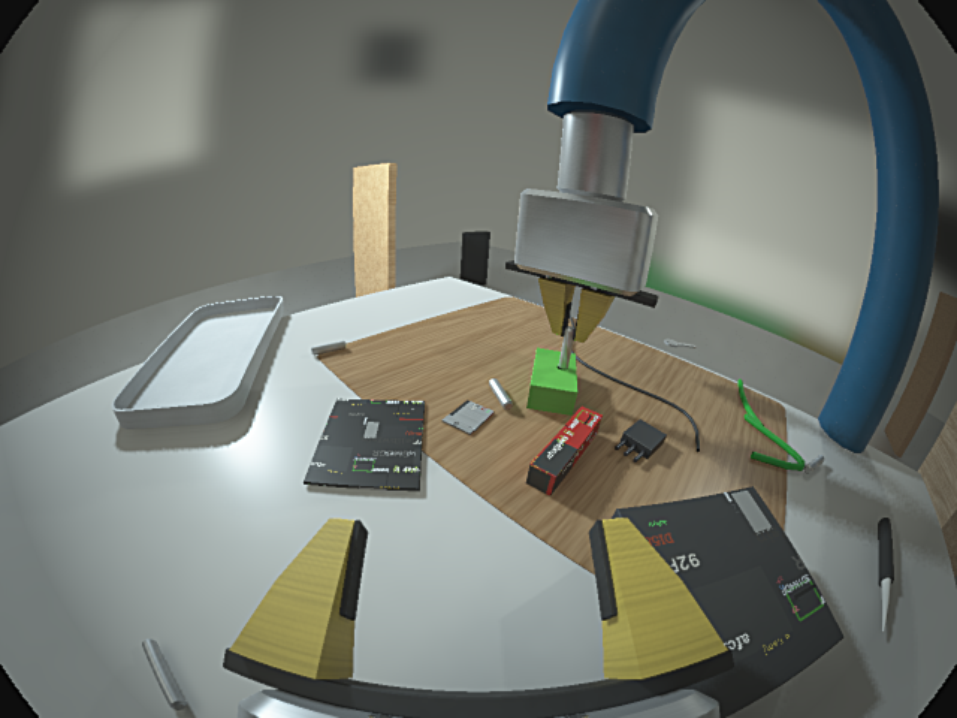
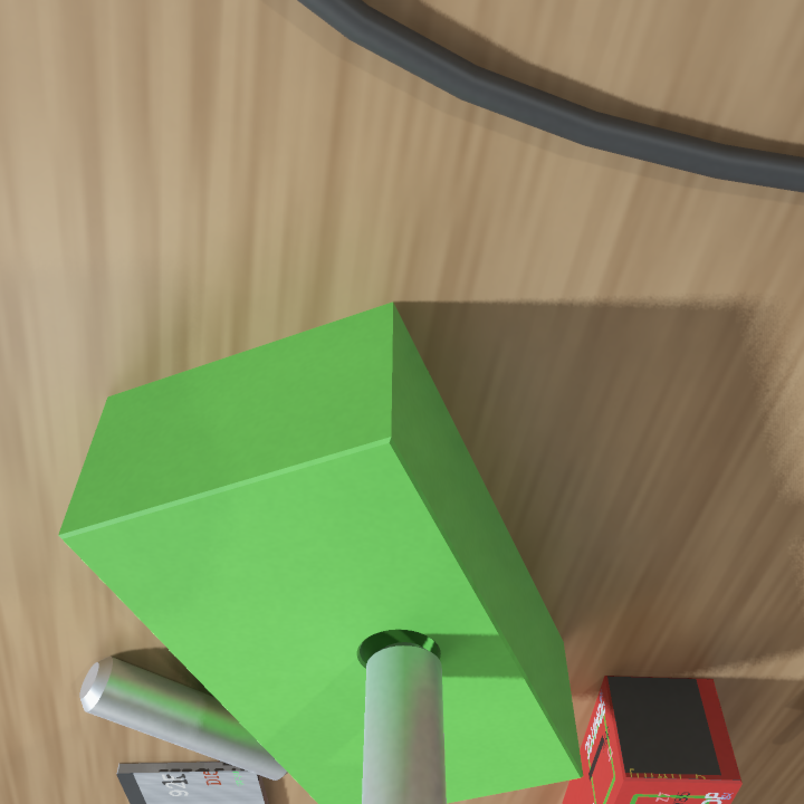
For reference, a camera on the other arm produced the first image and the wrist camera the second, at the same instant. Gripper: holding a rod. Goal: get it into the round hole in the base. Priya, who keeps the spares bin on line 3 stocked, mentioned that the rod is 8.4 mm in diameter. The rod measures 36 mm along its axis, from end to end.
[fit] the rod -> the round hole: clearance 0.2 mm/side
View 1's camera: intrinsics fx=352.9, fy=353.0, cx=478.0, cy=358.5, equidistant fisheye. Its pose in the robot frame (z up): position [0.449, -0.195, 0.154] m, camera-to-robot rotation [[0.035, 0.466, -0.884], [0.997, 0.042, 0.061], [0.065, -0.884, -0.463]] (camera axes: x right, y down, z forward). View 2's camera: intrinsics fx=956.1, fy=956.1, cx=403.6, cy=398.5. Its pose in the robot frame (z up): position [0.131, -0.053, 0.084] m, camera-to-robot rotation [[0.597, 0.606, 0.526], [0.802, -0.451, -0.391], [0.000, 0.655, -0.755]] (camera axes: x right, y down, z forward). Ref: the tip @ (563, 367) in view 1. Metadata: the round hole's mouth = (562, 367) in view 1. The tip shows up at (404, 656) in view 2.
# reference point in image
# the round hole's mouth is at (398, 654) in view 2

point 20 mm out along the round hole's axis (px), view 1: (566, 345)
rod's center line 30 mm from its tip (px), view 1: (569, 334)
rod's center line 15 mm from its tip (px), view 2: (404, 784)
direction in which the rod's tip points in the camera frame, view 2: [0.00, -0.66, 0.76]
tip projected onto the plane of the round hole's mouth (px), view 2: (404, 655)
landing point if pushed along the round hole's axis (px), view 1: (563, 368)
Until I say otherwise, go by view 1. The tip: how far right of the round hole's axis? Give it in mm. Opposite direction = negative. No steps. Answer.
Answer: 0.5
